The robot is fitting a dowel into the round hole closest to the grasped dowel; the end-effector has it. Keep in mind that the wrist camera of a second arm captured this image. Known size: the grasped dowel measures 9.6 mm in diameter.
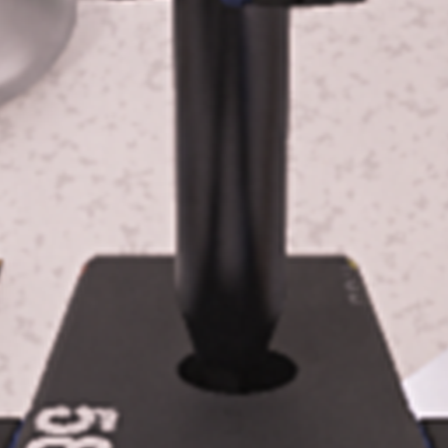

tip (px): (230, 356)
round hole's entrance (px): (237, 368)
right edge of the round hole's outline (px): (298, 369)
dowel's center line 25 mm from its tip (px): (231, 75)
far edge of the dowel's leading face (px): (231, 342)
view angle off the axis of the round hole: 66°
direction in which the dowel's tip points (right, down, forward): [0.00, 0.89, 0.46]
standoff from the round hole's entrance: 1.3 mm
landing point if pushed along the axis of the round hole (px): (230, 369)
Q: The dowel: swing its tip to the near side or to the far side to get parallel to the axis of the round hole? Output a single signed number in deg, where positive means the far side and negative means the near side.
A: 0
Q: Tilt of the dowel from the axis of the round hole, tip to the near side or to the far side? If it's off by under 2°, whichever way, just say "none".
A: none
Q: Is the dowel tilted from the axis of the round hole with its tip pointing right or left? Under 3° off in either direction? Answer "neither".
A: neither
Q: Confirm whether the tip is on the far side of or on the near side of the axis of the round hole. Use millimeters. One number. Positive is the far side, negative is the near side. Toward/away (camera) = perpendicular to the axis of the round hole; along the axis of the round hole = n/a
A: -0.3
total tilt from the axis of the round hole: 0°
